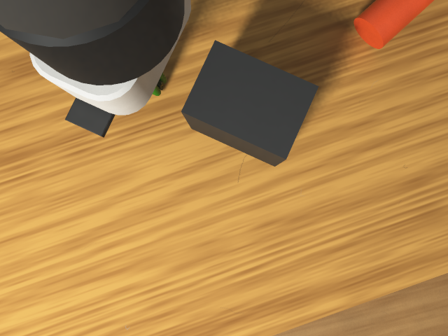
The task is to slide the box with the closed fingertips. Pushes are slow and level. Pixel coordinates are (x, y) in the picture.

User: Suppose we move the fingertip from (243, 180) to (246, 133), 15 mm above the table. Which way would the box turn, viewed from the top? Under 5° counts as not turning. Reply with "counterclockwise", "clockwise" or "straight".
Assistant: straight

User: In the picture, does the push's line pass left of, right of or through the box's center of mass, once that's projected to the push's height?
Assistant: Through it

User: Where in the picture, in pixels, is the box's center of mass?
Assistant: (248, 109)

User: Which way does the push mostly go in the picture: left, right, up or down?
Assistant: up
